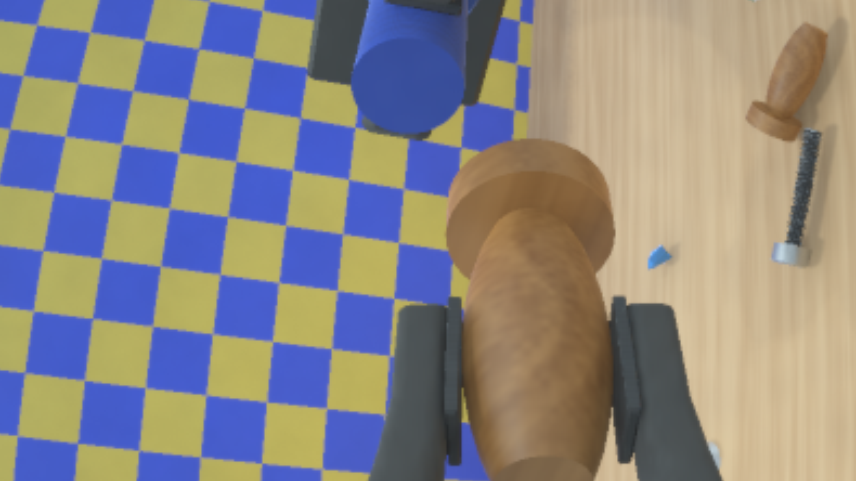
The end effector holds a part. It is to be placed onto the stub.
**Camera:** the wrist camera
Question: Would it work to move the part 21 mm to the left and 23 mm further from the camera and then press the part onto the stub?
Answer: Not yet. That move goes the wrong way. Shift the part 21 mm to the left and 23 mm nearer to the camera. Then guide it straight on.

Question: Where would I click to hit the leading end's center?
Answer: (528, 204)

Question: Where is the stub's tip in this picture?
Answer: (407, 87)

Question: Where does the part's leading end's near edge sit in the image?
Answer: (534, 137)

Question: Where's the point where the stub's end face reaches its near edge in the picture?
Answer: (406, 37)

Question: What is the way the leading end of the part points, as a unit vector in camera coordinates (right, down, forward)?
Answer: [-0.02, -0.74, 0.68]

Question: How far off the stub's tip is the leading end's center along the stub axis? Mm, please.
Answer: 0 mm

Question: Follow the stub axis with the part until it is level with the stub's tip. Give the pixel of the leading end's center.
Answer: (528, 203)

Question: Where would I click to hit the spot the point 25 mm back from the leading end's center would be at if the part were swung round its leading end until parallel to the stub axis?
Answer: (534, 306)

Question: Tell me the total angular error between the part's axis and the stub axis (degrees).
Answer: 0
